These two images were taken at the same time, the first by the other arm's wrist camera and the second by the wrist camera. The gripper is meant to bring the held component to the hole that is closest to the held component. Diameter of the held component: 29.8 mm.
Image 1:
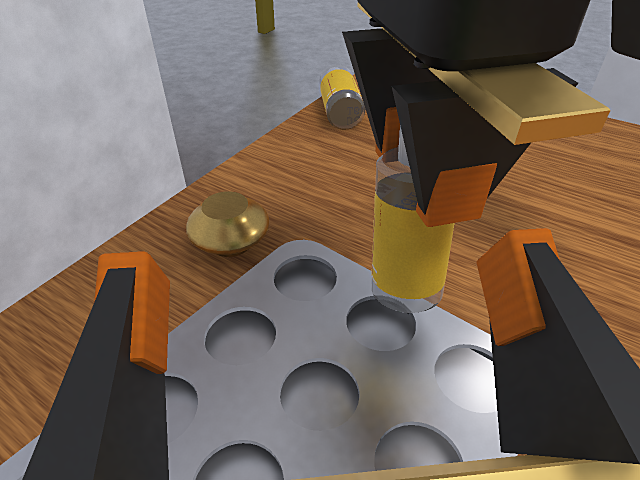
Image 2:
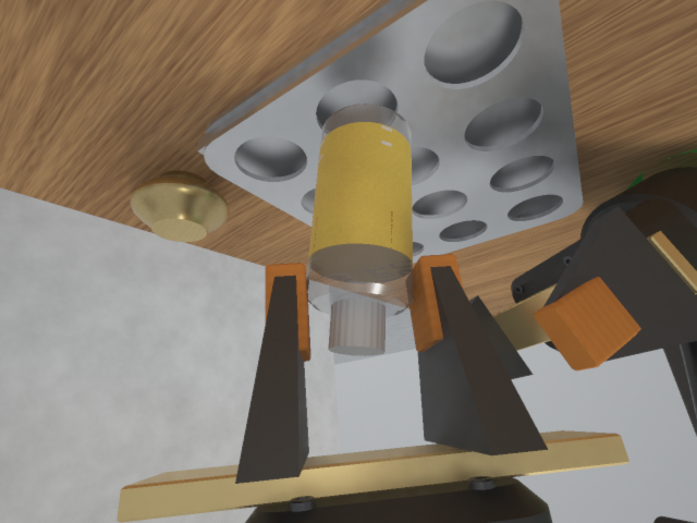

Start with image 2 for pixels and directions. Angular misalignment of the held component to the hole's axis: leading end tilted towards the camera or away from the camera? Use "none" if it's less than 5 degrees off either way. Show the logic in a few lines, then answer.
Leading end at (366, 133)
50 mm back along its center line: (360, 271)
If it were straight, that would be at (384, 271)
The difference has a component of 1.7 px towards the camera
At about 1.22 px/mm, that's 1.7 / 1.22 = 1.4 mm
Its rear end leans asin(1.4 / 50) = 2° that way, so its leading end points away from the camera
Final answer: none
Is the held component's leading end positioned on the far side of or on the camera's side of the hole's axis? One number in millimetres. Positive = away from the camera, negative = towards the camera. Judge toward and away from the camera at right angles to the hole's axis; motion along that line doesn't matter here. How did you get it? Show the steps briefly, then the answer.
Image 2: leading end at (366, 133), hole at (357, 114)
Image 1: leading end at (406, 292), hole at (381, 321)
Let g be the gap along the axis, d the offset away from image 2's camera, and s the offset to the right in image 2
s ≈ 2.3 mm
In image 2 it looks 6.5 mm out along the axis: 0.72 g + 0.69 d - 0.01 s = 6.5
In image 1 it looks 14.1 mm out along the axis: 0.63 g - 0.48 d - 0.62 s = 14.1
Solving: g = 17.7 mm, d = -9.1 mm
Final answer: -9.1
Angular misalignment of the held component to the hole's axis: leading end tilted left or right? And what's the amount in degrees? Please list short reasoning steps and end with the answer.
Leading end at (366, 133)
50 mm back along its center line: (360, 271)
If it were straight, that would be at (384, 271)
The difference has a component of 24.3 px left
At about 3.5 px/mm, that's 24.3 / 3.5 = 6.9 mm
Its rear end leans asin(6.9 / 50) = 8° that way, so its leading end points right
Final answer: right, 8 degrees
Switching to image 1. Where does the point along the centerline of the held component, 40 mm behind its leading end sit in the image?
(414, 210)
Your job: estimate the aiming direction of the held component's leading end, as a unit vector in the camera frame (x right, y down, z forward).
[0.03, 0.83, 0.56]
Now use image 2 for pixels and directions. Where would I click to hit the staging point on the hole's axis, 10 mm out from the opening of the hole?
(359, 134)
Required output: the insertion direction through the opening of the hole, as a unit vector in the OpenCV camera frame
[-0.09, -0.92, 0.38]
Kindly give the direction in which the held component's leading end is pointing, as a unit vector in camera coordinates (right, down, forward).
[0.05, -0.92, 0.39]
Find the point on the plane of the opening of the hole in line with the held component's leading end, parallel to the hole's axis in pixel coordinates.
(360, 94)
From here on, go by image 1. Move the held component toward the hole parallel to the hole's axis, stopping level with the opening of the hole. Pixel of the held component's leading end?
(401, 318)
